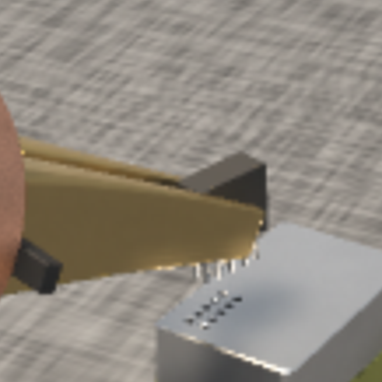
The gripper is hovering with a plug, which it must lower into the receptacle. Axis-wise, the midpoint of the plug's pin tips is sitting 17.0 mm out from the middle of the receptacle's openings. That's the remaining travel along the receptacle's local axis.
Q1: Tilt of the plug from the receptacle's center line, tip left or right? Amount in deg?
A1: 4.9° right
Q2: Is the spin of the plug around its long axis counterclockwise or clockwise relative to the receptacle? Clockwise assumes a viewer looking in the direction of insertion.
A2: clockwise
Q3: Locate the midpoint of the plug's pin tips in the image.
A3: x=225, y=267
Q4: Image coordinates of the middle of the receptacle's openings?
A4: x=213, y=309
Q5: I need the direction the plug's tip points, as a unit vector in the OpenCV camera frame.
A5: [0.13, 0.87, 0.48]
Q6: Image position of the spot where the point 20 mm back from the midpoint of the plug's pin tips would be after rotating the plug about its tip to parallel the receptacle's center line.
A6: x=228, y=210
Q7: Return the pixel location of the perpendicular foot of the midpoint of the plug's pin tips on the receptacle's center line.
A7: x=215, y=263
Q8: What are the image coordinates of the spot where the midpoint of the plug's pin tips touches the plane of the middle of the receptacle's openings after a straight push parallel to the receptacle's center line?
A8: x=223, y=313
